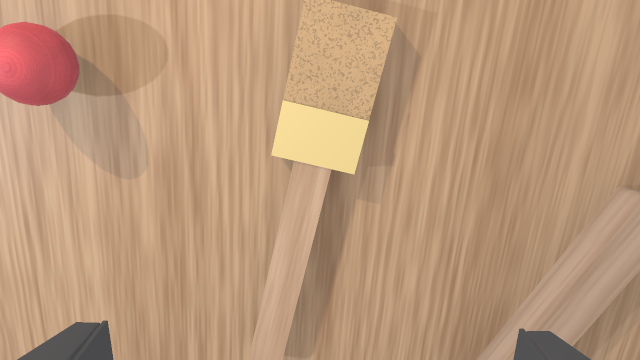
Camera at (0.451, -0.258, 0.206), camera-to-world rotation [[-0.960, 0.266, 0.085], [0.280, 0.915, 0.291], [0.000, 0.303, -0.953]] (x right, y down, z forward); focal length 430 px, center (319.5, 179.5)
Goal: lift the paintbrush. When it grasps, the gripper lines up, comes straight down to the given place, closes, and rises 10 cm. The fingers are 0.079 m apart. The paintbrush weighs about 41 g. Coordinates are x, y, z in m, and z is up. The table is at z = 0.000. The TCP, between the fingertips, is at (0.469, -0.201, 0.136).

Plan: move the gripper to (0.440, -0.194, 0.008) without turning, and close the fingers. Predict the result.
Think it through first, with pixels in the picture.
Open fingertips: (297, 170) and (461, 173)
Their height above the table: 0.008 m
Way in: a finger hits the paintbrush at (296, 160).
Answer: A finger hits the paintbrush on the way in.
